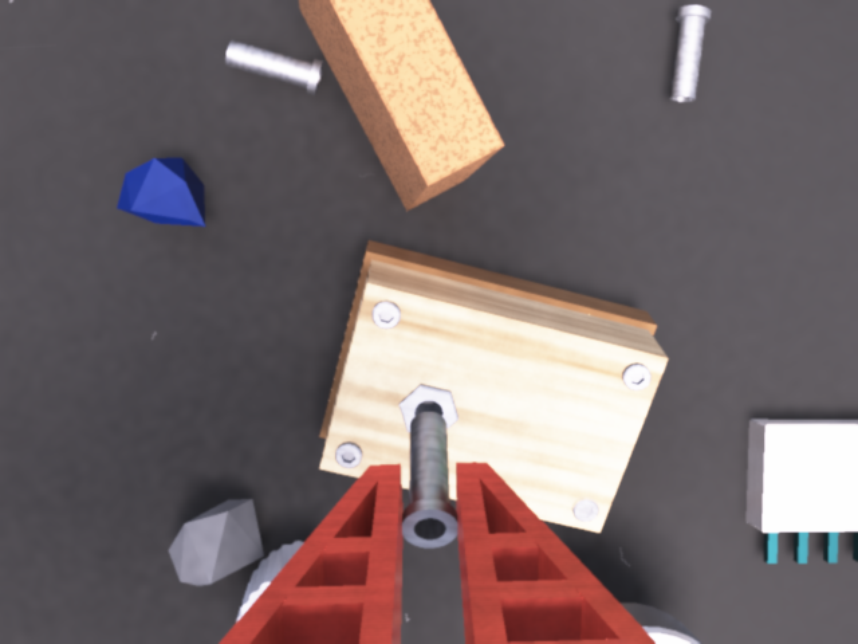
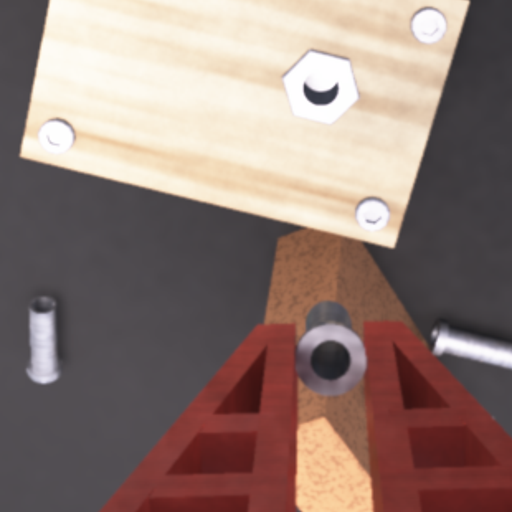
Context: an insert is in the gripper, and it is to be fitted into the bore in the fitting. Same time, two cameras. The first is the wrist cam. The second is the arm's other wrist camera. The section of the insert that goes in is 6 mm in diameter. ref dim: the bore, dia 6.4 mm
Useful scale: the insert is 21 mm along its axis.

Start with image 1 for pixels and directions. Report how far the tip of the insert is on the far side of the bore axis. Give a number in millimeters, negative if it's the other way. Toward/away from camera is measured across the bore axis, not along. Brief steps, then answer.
Image 1: tip at (428, 425), bore at (428, 413)
Image 2: tip at (328, 323), bore at (320, 88)
Let g be the gap along the axis, d the offset away from image 1's camera, and s the offset to the right in image 1
s ≈ -0.1 mm
In image 1 it looks 2.0 mm out along the axis: 0.45 g + 0.9 d = 2.0
In image 2 it looks 31.2 mm out along the axis: 0.24 g - 0.97 d = 31.2
Solving: g = 46.0 mm, d = -20.8 mm
Answer: -20.8
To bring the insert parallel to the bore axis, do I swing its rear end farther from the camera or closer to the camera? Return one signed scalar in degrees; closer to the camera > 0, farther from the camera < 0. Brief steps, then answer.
If it were straight, the insert would be seen about 27° from end-on
It's seen about 43° from end-on
Its rear end leans 43 - 27 = 16° farther from the camera, so its tip points closer to the camera
Answer: 16
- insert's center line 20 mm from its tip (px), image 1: (429, 521)
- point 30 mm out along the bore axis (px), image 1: (430, 485)
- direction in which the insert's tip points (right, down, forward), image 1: [-0.01, -0.58, 0.81]
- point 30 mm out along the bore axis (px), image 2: (322, 139)
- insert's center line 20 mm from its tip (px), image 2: (330, 357)
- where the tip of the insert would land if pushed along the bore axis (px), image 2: (324, 204)
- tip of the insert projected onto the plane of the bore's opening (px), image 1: (426, 324)
